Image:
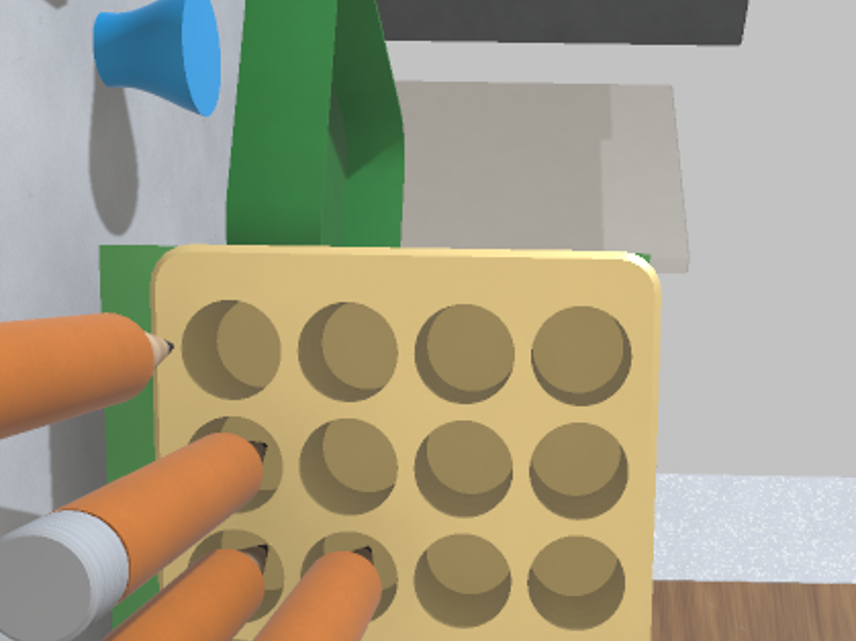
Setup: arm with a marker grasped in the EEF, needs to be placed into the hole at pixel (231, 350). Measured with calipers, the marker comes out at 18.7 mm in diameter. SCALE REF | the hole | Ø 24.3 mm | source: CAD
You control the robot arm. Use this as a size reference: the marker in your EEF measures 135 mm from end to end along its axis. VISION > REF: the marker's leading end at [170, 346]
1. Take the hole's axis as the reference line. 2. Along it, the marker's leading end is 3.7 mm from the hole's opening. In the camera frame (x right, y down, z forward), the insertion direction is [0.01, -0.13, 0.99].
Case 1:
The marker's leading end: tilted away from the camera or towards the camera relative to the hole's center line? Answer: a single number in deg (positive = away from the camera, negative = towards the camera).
0
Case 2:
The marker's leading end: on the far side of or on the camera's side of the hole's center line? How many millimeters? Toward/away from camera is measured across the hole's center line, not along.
13 mm to the far side
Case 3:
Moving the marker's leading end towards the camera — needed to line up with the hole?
yes
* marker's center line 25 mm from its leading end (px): [131, 354]
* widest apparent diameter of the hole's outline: 102 px
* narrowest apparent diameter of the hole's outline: 98 px
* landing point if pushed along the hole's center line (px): [175, 345]
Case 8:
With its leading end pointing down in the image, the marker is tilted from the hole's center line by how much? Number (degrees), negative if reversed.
0
